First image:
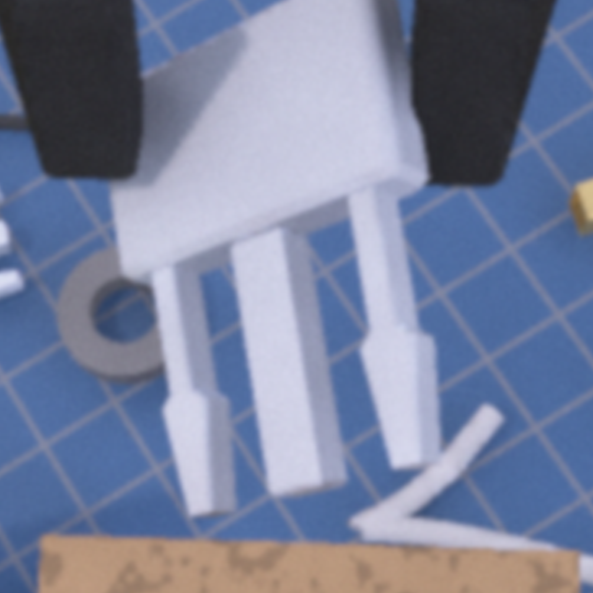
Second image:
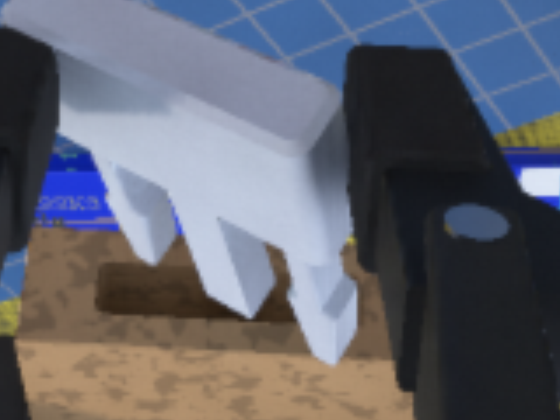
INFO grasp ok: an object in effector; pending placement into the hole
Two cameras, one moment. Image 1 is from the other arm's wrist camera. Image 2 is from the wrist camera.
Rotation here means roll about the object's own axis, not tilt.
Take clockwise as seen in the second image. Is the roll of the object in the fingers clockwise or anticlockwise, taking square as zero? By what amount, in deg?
31 deg clockwise
